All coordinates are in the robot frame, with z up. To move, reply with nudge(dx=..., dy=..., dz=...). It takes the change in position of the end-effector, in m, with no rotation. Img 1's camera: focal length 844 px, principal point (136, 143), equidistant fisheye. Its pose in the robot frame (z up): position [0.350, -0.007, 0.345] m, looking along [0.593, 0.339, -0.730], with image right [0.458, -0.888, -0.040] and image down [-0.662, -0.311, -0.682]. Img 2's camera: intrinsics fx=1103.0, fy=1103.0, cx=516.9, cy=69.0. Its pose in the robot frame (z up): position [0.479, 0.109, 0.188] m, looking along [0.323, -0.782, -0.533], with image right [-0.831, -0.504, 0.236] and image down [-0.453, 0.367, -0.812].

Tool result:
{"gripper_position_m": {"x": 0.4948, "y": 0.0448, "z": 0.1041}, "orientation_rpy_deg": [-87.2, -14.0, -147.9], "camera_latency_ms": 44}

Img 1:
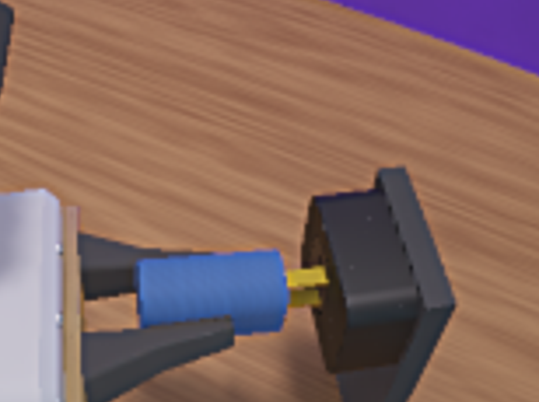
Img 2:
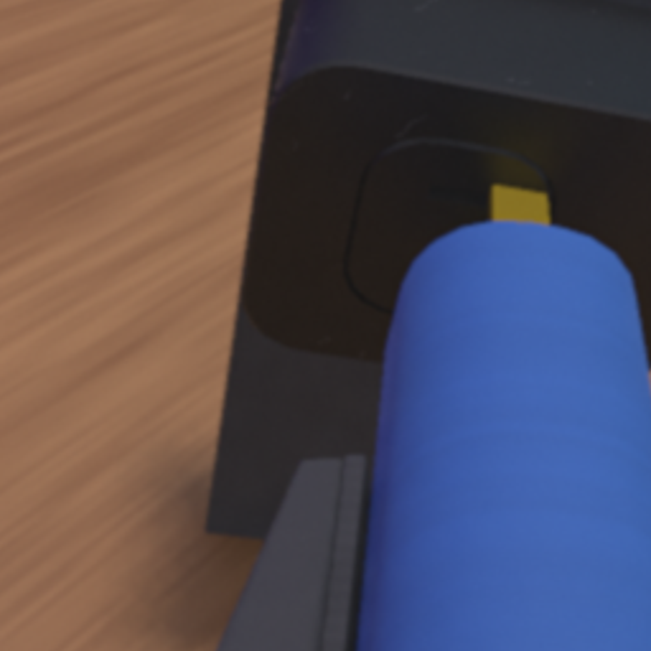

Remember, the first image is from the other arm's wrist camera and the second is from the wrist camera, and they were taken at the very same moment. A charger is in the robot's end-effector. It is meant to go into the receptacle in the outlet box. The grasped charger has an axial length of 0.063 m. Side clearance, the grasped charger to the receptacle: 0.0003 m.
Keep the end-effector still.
nudge(dx=0.0000, dy=0.0000, dz=0.0000)
